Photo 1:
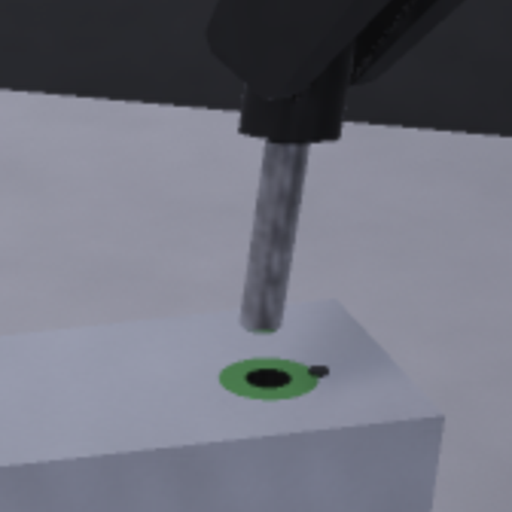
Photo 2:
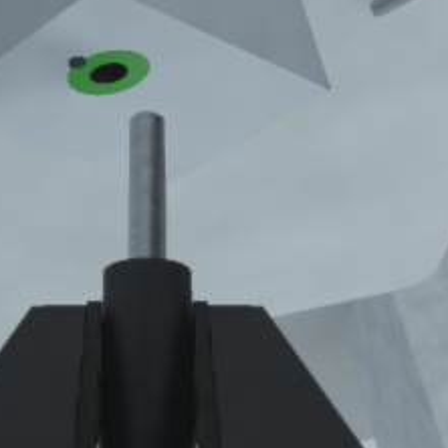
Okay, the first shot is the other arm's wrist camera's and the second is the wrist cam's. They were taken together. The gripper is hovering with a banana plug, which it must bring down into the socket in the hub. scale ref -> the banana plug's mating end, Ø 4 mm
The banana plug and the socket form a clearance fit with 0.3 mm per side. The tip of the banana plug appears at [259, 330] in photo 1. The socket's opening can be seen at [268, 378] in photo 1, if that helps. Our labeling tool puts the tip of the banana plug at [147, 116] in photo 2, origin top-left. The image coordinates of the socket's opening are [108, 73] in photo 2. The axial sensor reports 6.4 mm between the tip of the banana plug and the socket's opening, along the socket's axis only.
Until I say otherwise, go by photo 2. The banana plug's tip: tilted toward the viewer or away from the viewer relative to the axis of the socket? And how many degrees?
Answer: 1° away
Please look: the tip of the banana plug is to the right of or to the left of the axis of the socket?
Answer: right
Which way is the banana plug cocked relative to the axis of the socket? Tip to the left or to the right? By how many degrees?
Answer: 11° right
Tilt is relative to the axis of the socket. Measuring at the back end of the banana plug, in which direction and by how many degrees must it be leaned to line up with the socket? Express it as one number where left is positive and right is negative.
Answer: -11°
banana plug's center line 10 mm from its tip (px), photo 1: [275, 224]
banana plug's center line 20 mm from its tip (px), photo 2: [147, 292]
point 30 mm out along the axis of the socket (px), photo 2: [160, 330]
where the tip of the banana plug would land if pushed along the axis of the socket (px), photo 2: [136, 67]
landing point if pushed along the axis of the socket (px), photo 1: [255, 391]
